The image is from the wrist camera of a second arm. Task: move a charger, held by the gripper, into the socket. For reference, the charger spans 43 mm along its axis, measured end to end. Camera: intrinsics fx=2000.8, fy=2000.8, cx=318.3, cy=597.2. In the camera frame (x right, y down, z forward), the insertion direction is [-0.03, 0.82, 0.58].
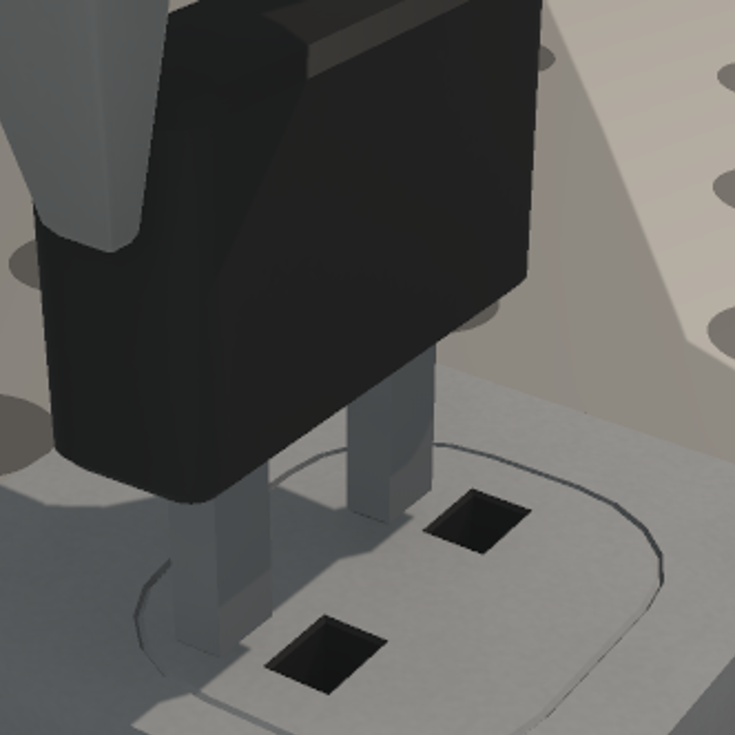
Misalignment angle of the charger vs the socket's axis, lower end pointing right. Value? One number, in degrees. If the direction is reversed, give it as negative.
2.2
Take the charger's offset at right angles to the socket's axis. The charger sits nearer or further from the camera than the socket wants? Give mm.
Nearer, 0.7 mm.
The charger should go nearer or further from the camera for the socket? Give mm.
Further, 0.7 mm.
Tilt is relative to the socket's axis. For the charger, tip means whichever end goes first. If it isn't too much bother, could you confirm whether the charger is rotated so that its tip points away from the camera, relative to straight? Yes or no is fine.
No
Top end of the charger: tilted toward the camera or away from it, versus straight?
Away
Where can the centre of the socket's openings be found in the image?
(405, 583)
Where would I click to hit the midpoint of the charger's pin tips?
(311, 565)
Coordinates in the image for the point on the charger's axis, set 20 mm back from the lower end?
(308, 325)
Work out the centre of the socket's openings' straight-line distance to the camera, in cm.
15.3 cm
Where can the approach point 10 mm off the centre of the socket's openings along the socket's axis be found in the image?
(413, 472)
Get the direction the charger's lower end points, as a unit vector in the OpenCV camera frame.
[0.01, 0.84, 0.55]
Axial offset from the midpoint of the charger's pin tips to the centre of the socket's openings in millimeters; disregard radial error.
1.7 mm
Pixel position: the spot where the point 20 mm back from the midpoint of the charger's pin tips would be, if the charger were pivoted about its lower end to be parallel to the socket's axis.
(319, 329)
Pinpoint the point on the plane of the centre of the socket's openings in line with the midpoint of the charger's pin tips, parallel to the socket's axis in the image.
(310, 584)
